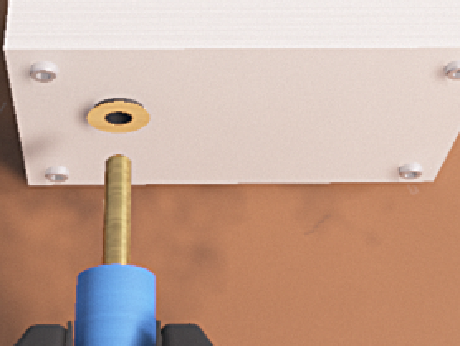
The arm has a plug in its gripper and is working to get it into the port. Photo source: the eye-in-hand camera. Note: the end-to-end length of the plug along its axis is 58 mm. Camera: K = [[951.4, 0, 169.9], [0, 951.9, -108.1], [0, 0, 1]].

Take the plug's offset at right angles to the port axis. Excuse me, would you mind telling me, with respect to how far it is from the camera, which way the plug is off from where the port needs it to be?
Too near the camera
